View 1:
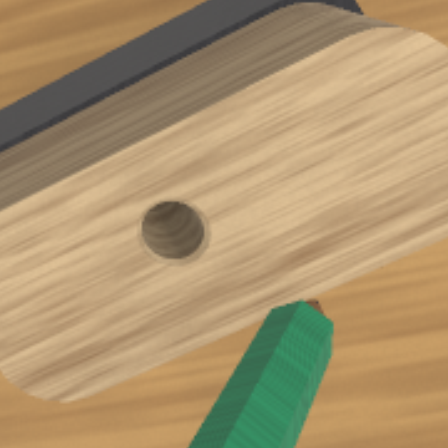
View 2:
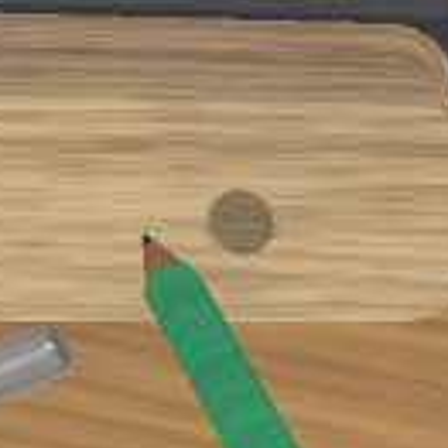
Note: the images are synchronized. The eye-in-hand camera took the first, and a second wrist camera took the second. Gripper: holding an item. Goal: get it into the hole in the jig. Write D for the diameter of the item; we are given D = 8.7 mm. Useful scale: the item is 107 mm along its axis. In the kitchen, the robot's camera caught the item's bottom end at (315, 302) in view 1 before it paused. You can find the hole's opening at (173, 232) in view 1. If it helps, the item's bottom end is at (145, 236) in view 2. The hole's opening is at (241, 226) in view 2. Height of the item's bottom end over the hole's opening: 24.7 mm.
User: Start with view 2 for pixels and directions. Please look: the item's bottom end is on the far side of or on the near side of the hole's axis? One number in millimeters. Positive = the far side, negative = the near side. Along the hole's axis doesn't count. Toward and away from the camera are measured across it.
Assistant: -6.7
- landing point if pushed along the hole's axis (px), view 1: (269, 244)
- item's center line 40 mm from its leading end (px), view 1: (257, 419)
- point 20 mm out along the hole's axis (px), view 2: (240, 281)
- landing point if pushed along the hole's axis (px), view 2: (156, 171)
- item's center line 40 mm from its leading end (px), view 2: (246, 421)
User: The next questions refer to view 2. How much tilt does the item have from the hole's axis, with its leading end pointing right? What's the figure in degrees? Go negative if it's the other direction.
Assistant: -23
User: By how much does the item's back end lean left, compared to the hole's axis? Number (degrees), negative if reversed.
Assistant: -23
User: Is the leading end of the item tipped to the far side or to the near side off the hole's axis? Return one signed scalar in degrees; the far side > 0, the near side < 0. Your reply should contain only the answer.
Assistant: -10
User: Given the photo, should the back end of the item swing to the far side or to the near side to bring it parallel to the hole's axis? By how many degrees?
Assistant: near side, 10°
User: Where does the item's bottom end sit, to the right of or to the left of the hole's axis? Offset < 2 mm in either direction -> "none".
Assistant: left
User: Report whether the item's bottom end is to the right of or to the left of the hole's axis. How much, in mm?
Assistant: left, 14.1 mm
